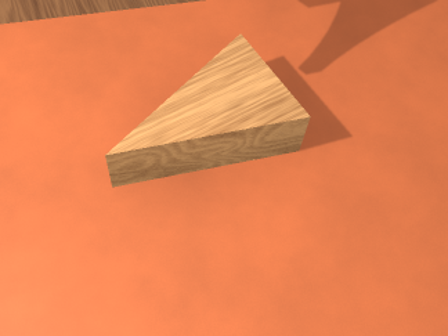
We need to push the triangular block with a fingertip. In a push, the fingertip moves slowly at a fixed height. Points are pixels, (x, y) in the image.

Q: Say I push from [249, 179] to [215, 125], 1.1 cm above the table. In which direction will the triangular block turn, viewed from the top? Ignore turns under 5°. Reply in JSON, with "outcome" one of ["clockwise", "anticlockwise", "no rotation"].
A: {"outcome": "no rotation"}
